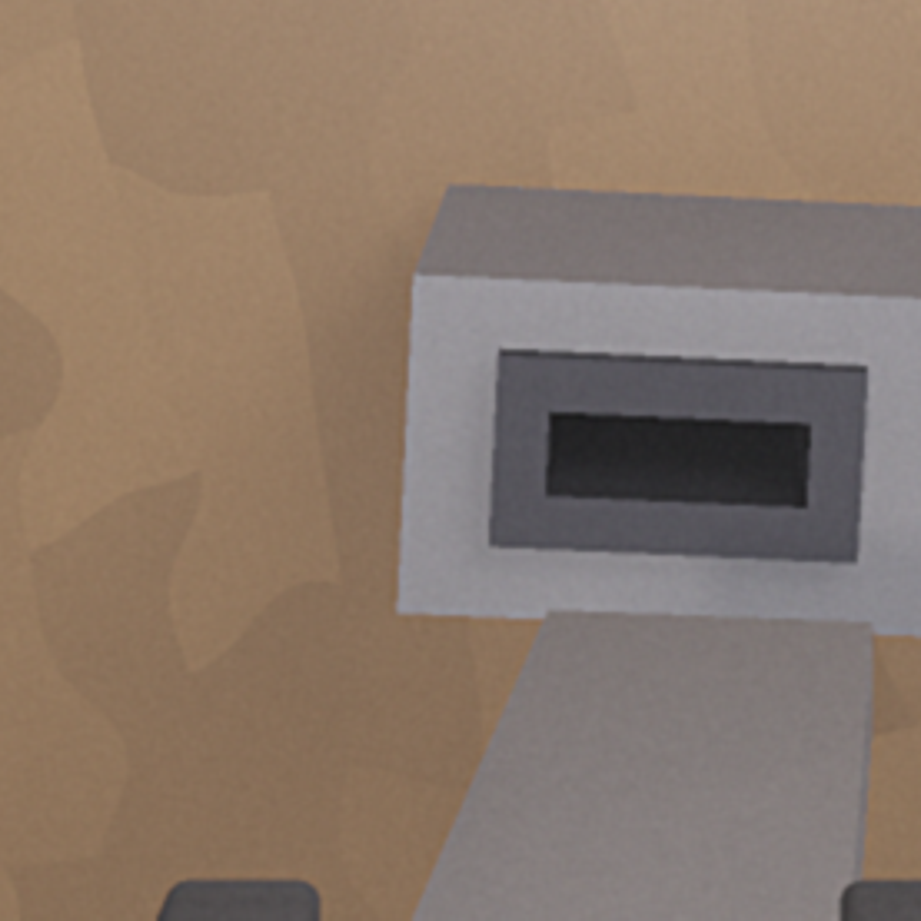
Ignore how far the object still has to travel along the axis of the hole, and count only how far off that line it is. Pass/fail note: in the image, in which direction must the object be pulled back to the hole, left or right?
Left
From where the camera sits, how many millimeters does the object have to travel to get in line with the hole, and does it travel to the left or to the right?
2 mm, to the left
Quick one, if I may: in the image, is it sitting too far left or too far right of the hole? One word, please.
right
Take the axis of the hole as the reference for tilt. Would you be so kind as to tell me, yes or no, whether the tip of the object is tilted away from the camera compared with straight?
Yes
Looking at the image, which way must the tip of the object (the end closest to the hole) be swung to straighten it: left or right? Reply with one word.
left
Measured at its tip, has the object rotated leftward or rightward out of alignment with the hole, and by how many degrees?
Rightward, 7°
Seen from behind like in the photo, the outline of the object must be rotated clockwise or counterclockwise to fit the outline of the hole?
clockwise
